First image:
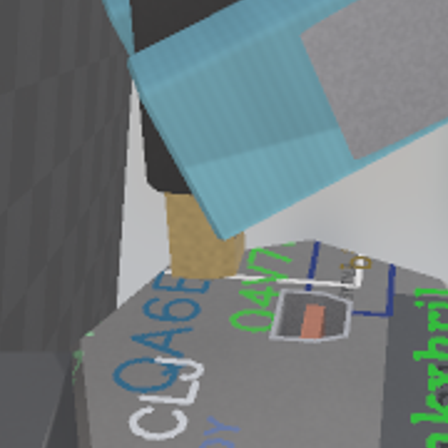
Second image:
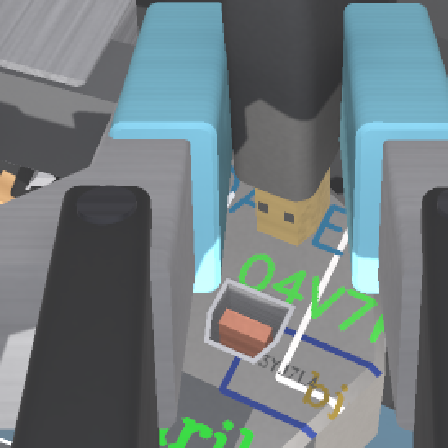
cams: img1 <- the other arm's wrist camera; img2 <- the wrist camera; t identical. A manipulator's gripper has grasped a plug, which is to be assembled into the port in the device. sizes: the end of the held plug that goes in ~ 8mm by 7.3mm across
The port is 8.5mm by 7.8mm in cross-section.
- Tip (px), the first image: [210, 260]
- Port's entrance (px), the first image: [312, 316]
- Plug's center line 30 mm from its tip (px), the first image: [195, 23]
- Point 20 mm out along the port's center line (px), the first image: [312, 168]
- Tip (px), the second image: [289, 217]
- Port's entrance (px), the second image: [245, 322]
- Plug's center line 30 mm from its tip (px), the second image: [285, 55]
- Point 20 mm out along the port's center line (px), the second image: [241, 229]
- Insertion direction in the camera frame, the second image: [0.00, 0.74, 0.67]
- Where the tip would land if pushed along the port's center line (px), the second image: [289, 245]
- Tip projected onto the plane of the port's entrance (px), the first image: [213, 306]

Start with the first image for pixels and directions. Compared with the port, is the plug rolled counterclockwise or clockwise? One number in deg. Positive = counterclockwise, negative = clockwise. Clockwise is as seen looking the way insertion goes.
-1

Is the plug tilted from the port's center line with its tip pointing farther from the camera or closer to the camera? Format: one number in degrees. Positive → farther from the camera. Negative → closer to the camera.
+1

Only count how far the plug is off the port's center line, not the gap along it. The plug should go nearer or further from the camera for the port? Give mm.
Nearer, 3 mm.
